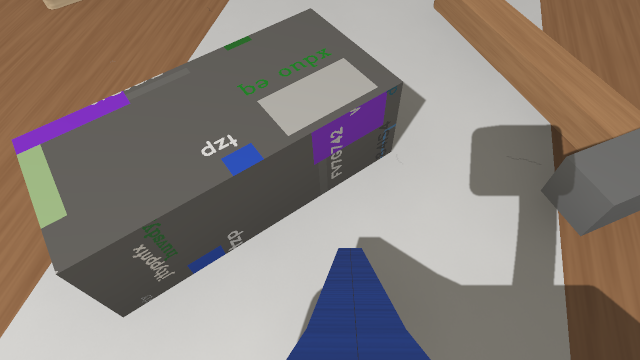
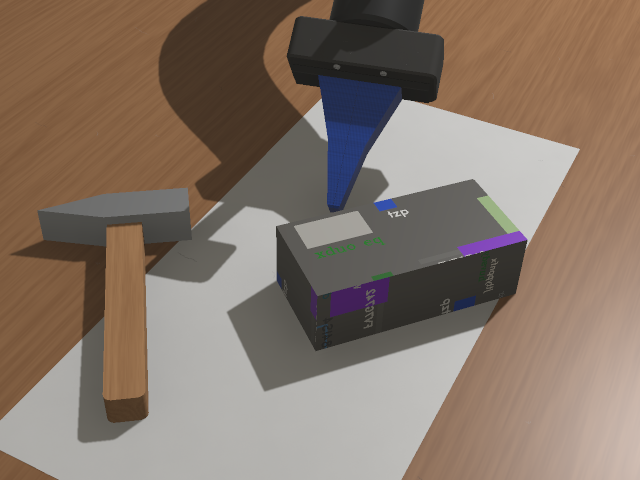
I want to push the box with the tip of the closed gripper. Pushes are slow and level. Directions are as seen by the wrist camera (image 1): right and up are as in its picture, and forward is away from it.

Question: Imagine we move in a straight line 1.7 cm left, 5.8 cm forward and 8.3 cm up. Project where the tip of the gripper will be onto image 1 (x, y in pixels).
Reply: (310, 89)

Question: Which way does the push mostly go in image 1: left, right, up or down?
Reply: up

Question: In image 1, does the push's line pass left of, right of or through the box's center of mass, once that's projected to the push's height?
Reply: Right of it

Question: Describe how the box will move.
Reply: It slides, and turns counterclockwise by about 35° (seen from above).
